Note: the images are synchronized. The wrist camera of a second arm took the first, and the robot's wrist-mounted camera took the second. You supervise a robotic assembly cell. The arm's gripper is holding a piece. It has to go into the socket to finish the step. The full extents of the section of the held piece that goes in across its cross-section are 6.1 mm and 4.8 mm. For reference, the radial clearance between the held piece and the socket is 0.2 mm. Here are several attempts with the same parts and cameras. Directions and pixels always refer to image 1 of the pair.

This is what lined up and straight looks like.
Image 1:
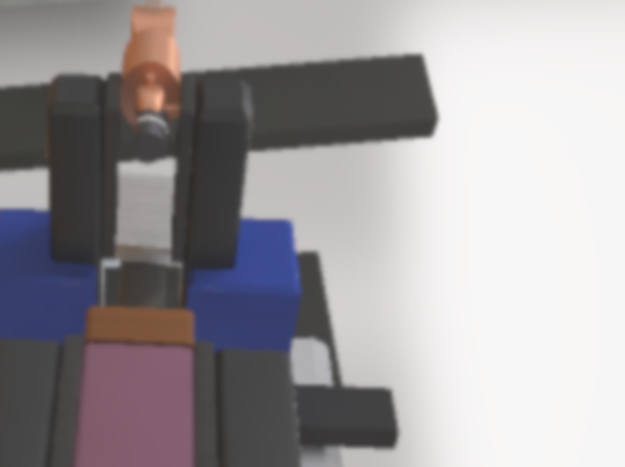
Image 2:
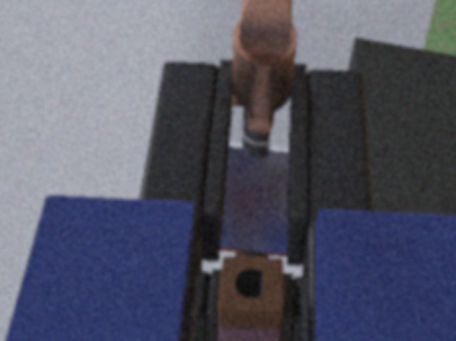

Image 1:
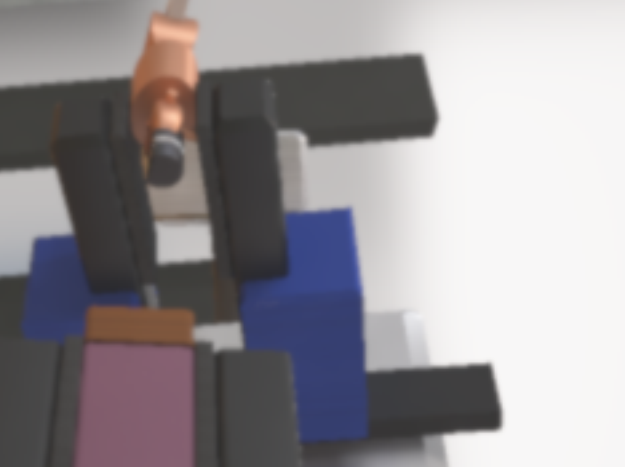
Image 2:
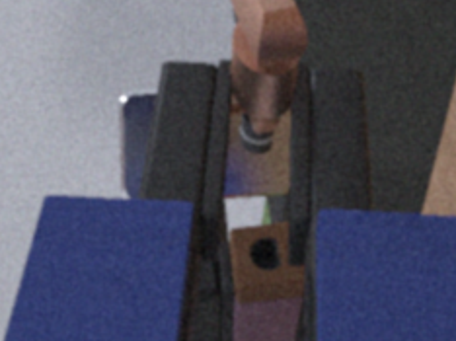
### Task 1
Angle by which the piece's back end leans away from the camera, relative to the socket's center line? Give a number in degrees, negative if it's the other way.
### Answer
0
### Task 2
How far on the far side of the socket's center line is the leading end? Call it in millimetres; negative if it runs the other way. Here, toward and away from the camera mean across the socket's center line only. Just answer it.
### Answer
-7.2
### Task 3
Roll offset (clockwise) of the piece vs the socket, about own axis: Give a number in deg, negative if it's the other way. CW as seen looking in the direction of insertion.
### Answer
-10
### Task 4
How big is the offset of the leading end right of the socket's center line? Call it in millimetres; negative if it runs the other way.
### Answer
2.3
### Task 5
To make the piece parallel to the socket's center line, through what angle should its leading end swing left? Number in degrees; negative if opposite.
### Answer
0
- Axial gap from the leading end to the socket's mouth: 27.3 mm
